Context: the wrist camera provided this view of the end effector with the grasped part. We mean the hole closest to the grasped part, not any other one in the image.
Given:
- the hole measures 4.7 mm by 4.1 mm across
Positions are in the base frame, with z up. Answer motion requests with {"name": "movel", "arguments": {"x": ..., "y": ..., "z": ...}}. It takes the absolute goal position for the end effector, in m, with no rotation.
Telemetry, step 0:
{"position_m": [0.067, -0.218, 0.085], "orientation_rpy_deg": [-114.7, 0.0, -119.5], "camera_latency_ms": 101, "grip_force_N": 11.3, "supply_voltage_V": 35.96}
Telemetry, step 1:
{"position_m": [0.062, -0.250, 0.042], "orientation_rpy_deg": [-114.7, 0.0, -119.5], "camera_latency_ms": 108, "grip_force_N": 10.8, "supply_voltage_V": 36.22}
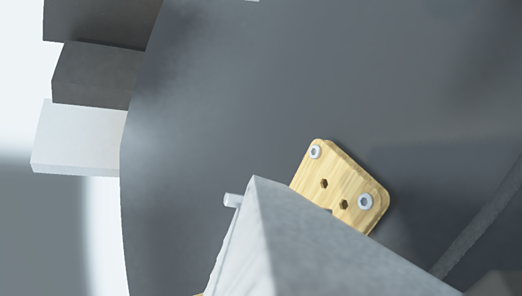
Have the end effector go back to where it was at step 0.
{"name": "movel", "arguments": {"x": 0.067, "y": -0.218, "z": 0.085}}

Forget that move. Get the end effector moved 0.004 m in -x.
{"name": "movel", "arguments": {"x": 0.058, "y": -0.250, "z": 0.042}}

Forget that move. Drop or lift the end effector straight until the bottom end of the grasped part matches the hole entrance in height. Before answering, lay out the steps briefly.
Now at [0.062, -0.250, 0.042]
Move by [0.000, 0.000, -0.011]
x: 0.062 + 0.000 = 0.062
y: -0.250 + 0.000 = -0.250
z: 0.042 - 0.011 = 0.031
Final answer: {"name": "movel", "arguments": {"x": 0.062, "y": -0.250, "z": 0.031}}
